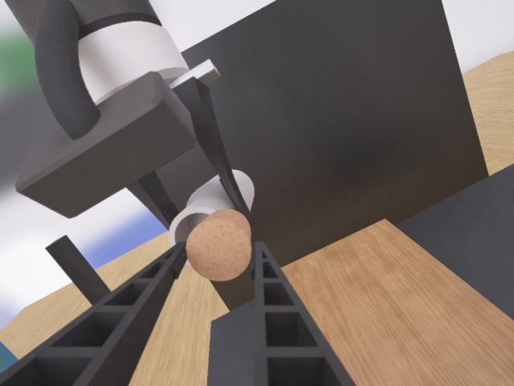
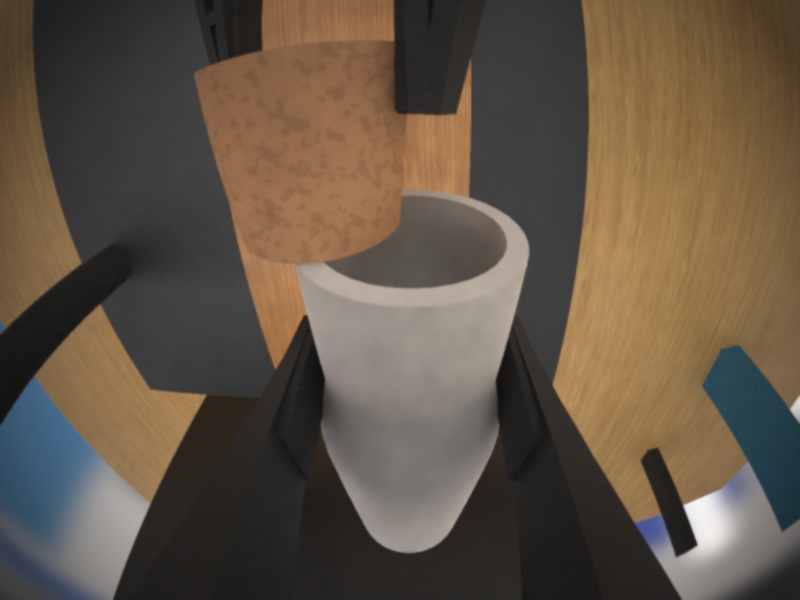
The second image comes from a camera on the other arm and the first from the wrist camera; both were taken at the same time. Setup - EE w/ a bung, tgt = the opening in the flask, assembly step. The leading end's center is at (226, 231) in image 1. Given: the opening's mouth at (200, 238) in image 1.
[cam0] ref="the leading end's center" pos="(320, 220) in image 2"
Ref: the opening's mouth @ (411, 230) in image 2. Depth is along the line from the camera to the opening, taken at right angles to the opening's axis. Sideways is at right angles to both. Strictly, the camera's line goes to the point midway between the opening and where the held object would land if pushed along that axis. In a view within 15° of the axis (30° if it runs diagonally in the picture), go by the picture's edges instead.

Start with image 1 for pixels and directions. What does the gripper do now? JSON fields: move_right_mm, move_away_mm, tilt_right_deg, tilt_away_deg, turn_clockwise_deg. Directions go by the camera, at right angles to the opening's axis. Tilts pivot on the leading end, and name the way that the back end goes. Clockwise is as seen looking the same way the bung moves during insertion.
{"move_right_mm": -10.3, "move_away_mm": 10.2, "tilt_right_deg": 0, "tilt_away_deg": 0, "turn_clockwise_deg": 0}
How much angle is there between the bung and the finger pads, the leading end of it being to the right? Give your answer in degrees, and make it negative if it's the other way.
2
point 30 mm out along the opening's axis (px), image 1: (184, 262)
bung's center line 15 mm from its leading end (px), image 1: (222, 242)
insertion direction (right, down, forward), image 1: [0.04, -0.18, 0.98]
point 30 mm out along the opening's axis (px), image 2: (410, 13)
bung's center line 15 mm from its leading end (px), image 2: (308, 126)
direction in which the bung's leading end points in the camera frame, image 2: [0.01, 0.76, 0.65]
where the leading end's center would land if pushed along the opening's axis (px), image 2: (321, 222)
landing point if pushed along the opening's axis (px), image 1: (227, 231)
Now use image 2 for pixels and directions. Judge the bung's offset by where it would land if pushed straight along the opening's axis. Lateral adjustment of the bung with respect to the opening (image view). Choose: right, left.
Right
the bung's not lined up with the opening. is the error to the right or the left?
to the left
